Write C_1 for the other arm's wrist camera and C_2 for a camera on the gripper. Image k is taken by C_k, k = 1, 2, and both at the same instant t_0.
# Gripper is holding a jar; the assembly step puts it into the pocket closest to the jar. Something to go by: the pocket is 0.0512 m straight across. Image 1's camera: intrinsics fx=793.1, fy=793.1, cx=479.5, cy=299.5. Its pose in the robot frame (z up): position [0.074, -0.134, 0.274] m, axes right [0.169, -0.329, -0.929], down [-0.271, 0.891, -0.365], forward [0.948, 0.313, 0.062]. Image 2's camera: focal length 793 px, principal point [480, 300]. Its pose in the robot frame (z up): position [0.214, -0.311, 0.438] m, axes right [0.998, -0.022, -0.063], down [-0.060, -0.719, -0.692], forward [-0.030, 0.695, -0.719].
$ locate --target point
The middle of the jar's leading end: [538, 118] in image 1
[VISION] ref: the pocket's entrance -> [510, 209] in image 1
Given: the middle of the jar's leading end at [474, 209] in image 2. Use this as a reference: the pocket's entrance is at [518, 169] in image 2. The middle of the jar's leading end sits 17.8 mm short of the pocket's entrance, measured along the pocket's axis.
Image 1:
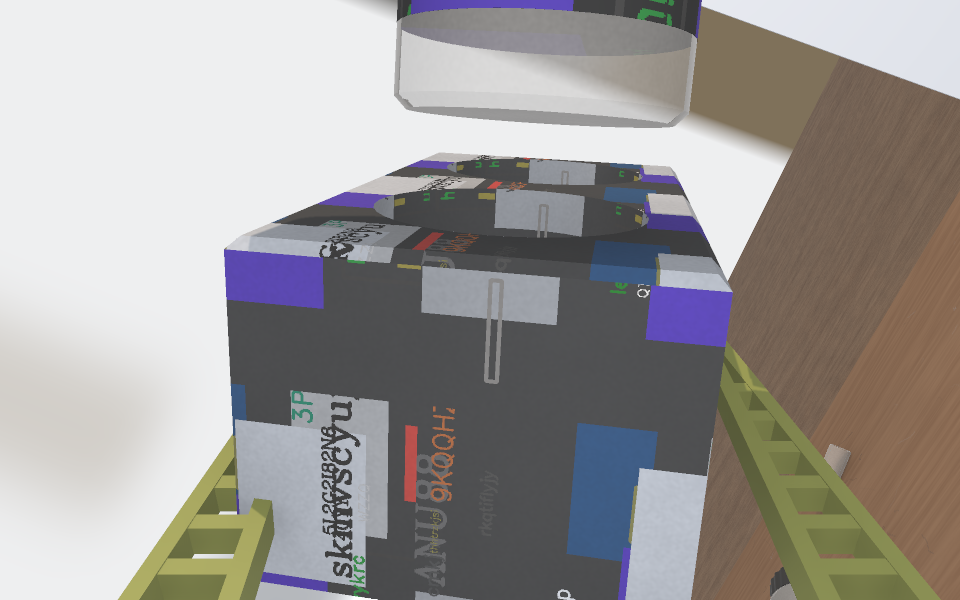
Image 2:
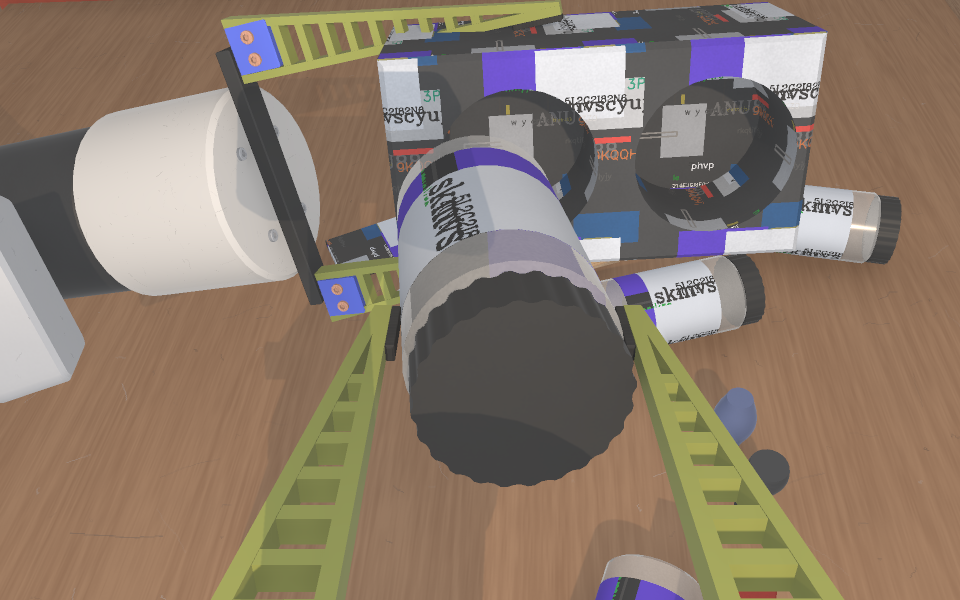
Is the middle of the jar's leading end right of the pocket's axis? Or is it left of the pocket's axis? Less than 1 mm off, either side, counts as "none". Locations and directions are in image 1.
right
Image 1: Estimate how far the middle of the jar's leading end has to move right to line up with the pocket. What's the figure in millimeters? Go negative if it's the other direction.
-4.0
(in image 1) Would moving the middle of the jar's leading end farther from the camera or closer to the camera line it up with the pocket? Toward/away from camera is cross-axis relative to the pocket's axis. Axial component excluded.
farther
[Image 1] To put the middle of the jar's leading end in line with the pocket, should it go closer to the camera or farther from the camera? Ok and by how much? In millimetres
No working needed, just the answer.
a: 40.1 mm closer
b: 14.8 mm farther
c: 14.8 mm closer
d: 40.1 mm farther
b
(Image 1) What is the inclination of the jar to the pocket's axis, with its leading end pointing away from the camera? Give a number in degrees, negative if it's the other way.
-6
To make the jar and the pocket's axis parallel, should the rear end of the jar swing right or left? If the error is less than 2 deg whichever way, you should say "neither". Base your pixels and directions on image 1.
neither
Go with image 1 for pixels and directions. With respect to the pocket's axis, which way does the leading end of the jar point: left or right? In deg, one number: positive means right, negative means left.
-1
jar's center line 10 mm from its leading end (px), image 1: [543, 54]
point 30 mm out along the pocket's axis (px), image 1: [519, 41]
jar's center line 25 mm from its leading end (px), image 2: [483, 243]
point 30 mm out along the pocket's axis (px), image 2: [522, 204]
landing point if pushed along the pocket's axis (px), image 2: [475, 188]
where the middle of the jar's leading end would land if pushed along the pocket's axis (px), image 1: [532, 224]
